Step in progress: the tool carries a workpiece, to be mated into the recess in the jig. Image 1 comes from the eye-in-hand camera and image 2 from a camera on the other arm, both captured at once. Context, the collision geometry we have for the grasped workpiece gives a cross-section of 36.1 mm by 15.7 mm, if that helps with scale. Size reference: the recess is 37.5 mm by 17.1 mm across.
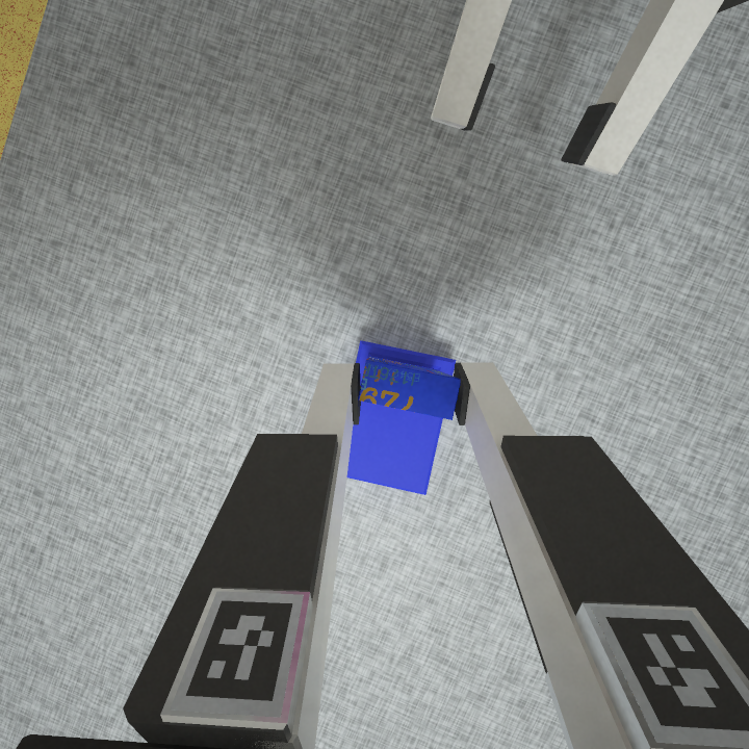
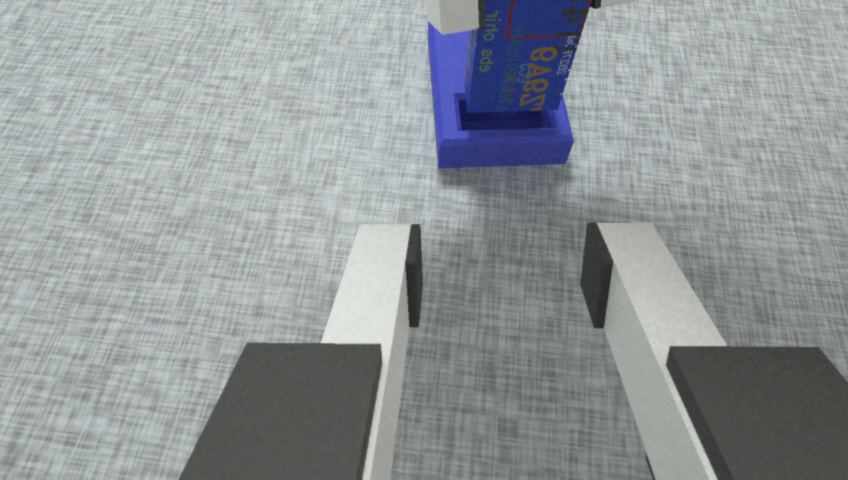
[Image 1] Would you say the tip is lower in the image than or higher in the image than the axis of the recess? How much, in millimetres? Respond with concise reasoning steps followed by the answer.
Tip at (400, 377), recess at (400, 377)
Gap along the axis ≈ 8.8 mm
Pushed straight in, it lands at (399, 375)
Its miss has a component of 1.8 px up in the image
Scale that way ≈ 1.76 px/mm
Offset = 1.8 / 1.76 = 1.0 mm
Answer: higher, 1.0 mm
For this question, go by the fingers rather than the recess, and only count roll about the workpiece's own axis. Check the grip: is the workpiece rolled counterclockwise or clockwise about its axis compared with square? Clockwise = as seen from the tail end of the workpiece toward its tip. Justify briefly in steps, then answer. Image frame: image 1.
Across its tip, its midline runs from (397, 391) to (403, 363)
Square in the fingers, that would run from (400, 391) to (400, 362)
So it's rolled about 12° clockwise
Answer: clockwise
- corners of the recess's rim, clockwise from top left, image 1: (371, 356), (436, 369), (430, 399), (365, 385)
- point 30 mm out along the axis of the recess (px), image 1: (404, 382)
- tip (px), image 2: (510, 97)
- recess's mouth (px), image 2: (504, 110)
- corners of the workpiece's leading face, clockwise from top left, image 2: (464, 84), (551, 81), (557, 110), (467, 113)
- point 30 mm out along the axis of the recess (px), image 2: (515, 55)
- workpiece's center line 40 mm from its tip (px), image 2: (526, 15)
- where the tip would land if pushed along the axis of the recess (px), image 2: (507, 111)
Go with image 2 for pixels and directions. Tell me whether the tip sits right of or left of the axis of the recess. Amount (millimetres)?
right, 1.2 mm
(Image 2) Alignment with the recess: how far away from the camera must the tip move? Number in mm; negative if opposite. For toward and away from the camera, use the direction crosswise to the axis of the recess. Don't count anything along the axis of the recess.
0.5
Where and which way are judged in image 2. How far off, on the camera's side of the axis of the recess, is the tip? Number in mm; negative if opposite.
0.5
